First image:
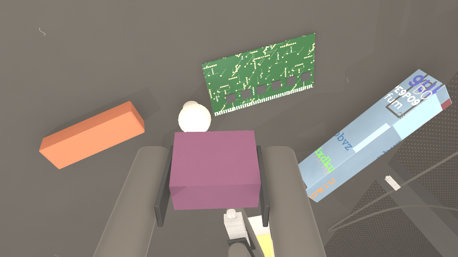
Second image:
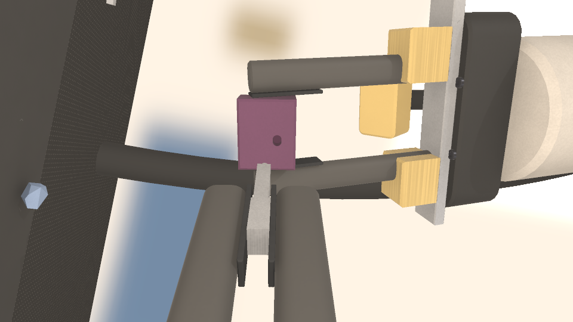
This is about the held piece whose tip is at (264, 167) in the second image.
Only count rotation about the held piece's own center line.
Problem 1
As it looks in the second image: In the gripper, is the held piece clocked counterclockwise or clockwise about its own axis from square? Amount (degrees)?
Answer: 0°
